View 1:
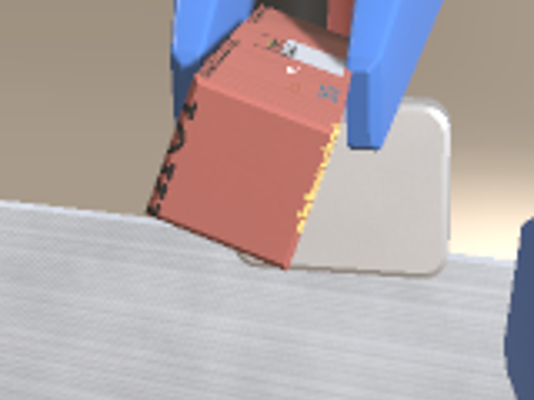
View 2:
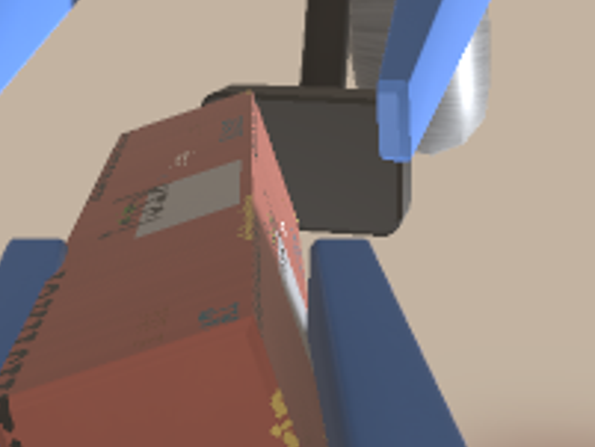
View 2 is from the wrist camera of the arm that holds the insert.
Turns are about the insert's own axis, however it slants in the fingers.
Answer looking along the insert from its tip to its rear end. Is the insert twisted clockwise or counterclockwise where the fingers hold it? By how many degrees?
clockwise, 19°
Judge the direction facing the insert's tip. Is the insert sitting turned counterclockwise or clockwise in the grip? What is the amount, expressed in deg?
clockwise, 19°
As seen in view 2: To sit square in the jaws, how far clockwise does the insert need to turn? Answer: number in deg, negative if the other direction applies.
19
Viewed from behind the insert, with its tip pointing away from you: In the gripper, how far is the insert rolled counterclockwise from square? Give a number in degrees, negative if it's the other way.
19
